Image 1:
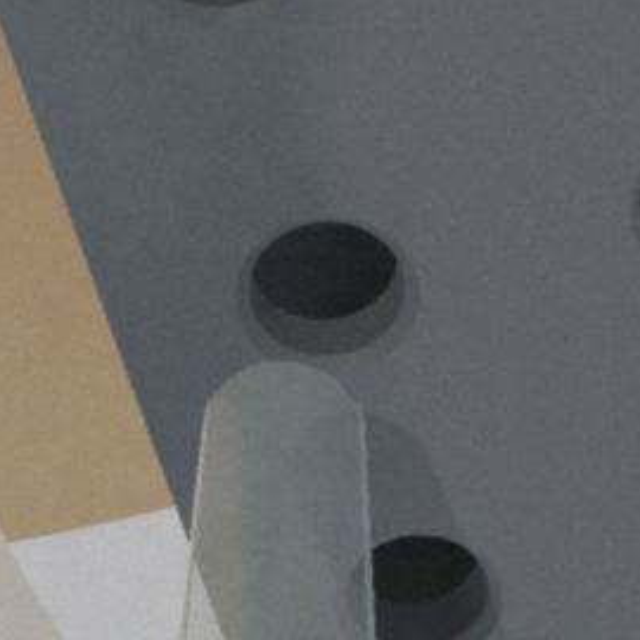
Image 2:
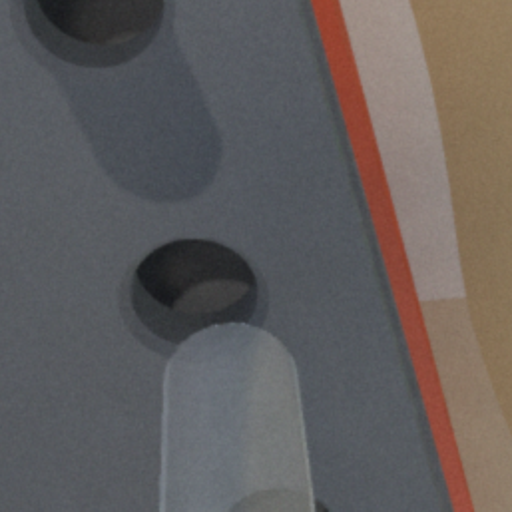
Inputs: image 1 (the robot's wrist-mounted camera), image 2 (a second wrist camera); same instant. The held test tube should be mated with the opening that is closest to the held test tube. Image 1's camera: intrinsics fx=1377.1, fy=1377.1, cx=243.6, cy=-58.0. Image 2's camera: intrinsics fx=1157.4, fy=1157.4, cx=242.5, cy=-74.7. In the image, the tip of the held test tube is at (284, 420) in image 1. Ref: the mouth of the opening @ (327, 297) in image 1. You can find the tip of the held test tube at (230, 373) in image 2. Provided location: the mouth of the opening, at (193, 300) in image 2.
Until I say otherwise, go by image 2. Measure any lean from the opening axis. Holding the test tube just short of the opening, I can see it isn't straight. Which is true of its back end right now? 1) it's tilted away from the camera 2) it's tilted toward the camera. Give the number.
2
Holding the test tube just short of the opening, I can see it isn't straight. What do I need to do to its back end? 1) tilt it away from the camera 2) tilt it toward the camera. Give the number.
1
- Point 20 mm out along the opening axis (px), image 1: (341, 442)
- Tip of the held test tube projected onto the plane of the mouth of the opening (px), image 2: (232, 283)
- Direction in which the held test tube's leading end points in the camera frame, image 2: [-0.04, -0.30, 0.95]
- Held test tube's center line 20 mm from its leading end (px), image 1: (277, 614)
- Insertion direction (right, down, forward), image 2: [0.00, -0.33, 0.94]
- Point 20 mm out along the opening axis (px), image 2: (184, 430)
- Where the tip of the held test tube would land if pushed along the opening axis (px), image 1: (280, 317)
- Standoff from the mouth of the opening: 14.6 mm
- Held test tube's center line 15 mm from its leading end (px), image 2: (236, 487)
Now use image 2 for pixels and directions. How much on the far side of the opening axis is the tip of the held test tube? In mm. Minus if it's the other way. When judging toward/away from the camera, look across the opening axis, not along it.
-2.4
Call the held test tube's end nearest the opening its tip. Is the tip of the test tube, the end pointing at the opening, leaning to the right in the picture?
No
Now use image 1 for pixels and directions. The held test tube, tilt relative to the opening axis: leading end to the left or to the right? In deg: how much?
Right, 3°
